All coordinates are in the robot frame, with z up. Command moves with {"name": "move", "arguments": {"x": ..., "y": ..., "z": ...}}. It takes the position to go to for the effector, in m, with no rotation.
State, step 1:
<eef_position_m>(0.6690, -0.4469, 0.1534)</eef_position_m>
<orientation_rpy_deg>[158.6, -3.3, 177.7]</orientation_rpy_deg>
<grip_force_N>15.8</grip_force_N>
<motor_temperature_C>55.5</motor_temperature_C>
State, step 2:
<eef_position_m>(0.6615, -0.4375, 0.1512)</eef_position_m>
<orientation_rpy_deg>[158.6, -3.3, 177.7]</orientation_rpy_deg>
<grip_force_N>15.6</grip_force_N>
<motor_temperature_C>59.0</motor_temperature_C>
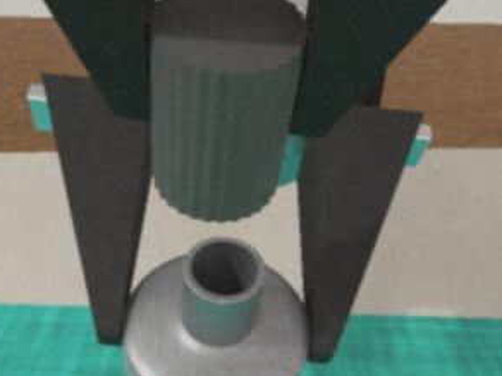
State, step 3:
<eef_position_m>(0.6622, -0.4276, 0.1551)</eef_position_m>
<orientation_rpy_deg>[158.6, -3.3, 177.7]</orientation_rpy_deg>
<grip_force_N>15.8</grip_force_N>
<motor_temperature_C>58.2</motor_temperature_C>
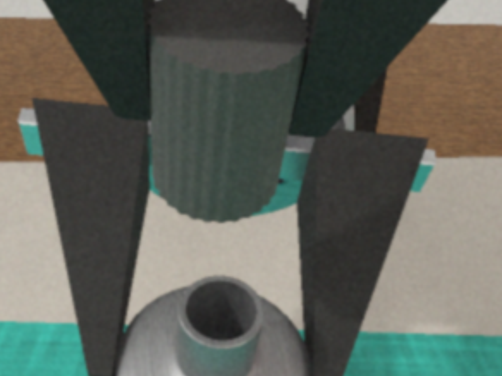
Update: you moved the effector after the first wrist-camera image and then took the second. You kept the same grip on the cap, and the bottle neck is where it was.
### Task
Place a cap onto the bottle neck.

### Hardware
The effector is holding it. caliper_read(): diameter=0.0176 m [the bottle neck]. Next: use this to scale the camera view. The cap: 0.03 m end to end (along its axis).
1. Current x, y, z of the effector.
(0.6622, -0.4276, 0.1551)
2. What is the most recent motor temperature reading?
58.2 C
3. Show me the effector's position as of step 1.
(0.6690, -0.4469, 0.1534)
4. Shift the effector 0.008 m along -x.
{"name": "move", "arguments": {"x": 0.6542, "y": -0.4276, "z": 0.1551}}
